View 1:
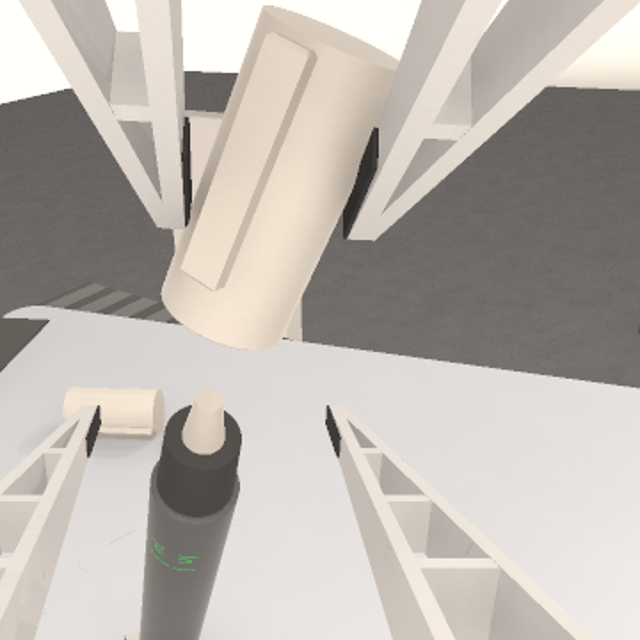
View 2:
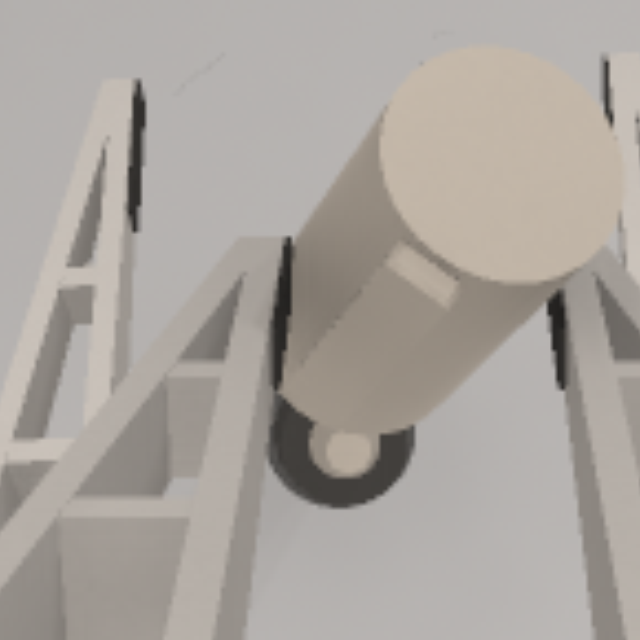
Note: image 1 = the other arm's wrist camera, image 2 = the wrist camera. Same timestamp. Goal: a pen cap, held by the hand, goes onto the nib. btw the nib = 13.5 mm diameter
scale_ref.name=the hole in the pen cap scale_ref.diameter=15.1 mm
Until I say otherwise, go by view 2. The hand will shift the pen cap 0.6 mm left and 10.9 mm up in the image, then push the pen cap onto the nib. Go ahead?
Not yet. That move goes the wrong way. Swing the pen cap's rear end 14° left and 20° down in the image, pivoting on its leading end. Move the pen cap 0.6 mm left and 10.9 mm down in the image. Then slide it straight on.
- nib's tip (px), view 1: (209, 399)
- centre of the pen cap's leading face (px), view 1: (222, 313)
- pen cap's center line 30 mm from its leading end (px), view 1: (305, 111)
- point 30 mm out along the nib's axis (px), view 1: (235, 248)
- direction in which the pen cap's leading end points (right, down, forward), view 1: [-0.34, 0.76, 0.56]
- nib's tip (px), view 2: (348, 451)
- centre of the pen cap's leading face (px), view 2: (358, 334)
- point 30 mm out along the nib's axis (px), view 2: (363, 480)
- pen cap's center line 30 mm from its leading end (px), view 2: (466, 207)
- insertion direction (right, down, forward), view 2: [-0.07, -0.01, 1.00]
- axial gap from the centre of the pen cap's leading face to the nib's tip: 6.6 mm
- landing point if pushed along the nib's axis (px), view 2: (355, 332)
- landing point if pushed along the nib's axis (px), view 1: (217, 342)
